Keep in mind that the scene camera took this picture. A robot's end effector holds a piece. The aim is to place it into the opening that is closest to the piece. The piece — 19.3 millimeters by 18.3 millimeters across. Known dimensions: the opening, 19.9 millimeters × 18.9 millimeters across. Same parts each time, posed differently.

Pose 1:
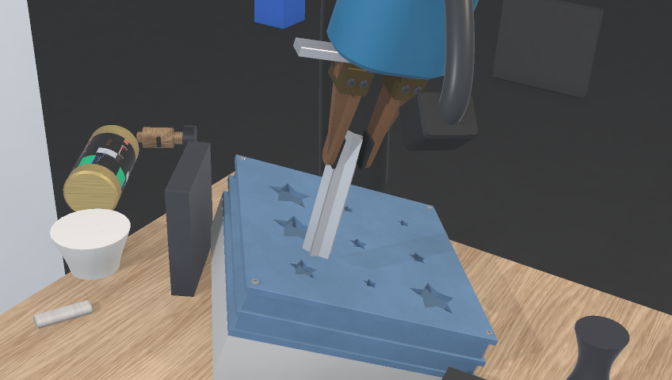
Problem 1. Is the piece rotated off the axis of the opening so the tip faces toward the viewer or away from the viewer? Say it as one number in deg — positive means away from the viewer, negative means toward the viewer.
-10
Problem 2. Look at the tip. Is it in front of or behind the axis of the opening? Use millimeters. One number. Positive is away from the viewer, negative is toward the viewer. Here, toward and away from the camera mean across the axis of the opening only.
2.5
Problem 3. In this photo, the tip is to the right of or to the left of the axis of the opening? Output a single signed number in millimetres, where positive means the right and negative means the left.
4.2
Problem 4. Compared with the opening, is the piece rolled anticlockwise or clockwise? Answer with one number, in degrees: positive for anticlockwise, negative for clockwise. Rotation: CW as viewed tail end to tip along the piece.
-2
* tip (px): (317, 252)

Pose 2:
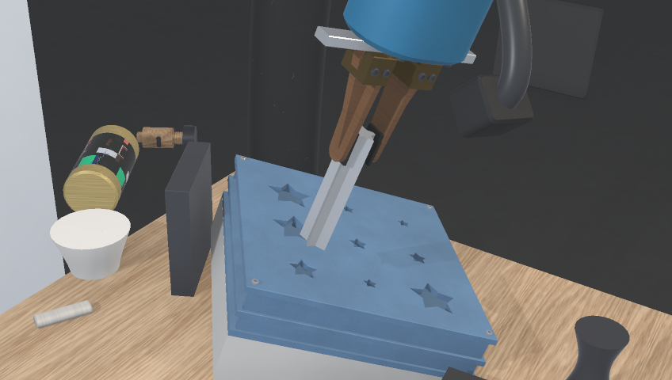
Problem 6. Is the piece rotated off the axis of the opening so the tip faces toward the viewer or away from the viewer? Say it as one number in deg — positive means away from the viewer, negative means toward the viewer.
3
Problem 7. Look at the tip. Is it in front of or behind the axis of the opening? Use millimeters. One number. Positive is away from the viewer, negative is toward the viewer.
-7.3
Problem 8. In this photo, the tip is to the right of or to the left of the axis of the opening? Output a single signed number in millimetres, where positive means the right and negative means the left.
-0.3
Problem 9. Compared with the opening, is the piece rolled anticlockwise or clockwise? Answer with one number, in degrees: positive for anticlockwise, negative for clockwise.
-1
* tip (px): (314, 240)

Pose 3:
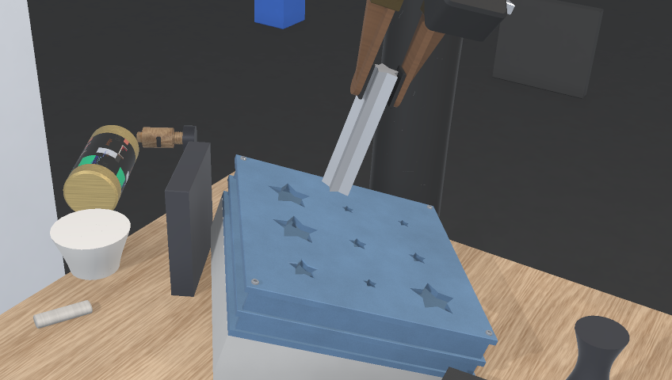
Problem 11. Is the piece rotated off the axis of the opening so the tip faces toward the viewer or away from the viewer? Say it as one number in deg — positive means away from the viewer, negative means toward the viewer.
0
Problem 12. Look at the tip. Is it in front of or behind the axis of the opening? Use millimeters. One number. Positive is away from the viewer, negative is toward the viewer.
0.0
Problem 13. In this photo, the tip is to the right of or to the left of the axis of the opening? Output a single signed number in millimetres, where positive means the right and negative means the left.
0.0
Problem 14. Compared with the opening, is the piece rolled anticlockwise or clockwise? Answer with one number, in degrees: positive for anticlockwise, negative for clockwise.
0
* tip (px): (336, 187)

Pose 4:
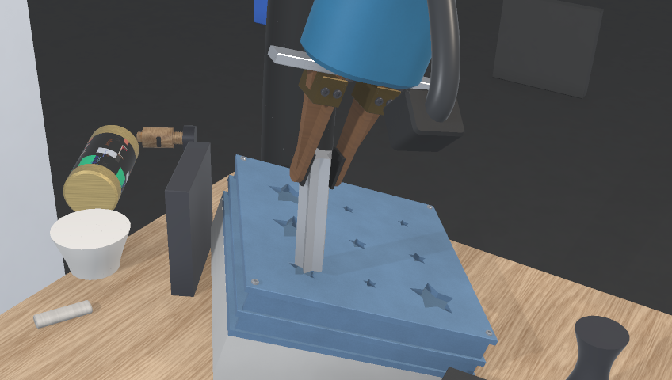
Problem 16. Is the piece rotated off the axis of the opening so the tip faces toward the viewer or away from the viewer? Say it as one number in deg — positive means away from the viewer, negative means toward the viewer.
5
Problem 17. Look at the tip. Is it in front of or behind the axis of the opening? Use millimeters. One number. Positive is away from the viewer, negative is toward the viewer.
1.2
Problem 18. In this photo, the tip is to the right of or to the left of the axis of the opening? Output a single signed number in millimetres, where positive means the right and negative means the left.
3.2
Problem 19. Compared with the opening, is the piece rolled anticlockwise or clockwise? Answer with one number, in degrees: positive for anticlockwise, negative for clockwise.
6
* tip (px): (309, 265)

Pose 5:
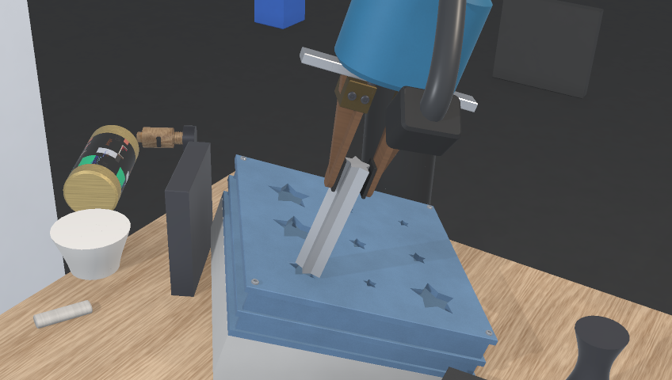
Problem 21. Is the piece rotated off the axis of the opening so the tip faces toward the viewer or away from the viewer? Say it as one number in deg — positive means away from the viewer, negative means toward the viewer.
-1
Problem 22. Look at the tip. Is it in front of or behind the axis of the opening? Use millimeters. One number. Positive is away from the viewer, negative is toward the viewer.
0.8
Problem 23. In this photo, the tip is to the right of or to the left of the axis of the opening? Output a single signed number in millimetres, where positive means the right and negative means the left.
3.6
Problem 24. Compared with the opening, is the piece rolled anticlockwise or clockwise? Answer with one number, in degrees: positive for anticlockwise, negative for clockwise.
0
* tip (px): (309, 268)

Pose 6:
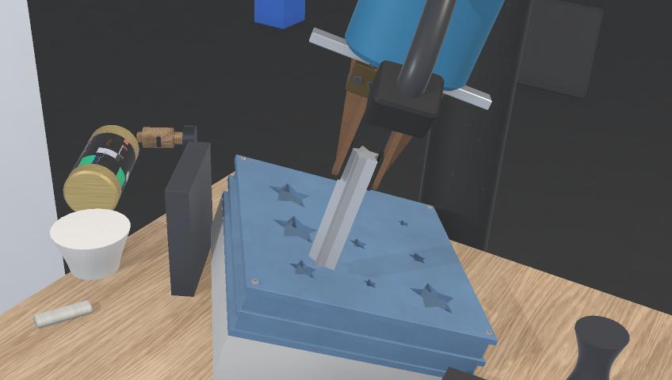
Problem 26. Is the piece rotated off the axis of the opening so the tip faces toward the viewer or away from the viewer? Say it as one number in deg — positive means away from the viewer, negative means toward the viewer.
2
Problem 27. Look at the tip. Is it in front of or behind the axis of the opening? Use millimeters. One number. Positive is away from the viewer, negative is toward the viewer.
-2.1
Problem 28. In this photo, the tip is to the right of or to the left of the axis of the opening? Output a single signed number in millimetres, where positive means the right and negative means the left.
9.9
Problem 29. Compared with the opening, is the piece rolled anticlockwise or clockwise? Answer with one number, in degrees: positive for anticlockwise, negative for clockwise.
2
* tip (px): (323, 261)

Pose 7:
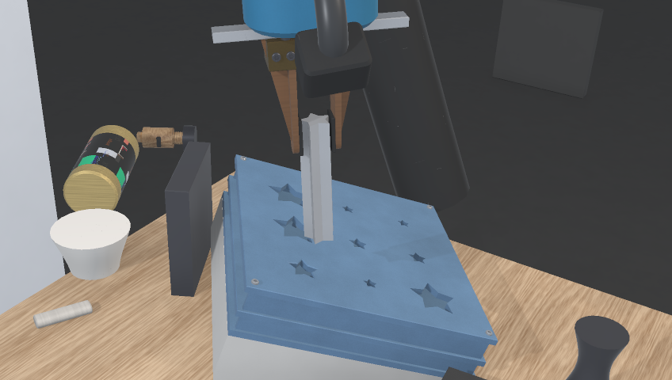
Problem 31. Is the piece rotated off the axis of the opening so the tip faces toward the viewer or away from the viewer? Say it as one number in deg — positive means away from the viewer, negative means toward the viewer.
7
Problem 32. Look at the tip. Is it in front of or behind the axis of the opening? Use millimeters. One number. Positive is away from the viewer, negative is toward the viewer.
-0.8
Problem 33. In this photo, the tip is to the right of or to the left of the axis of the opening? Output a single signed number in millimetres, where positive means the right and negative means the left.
2.0
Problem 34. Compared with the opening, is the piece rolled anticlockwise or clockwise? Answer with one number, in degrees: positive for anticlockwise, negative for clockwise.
10
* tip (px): (320, 236)
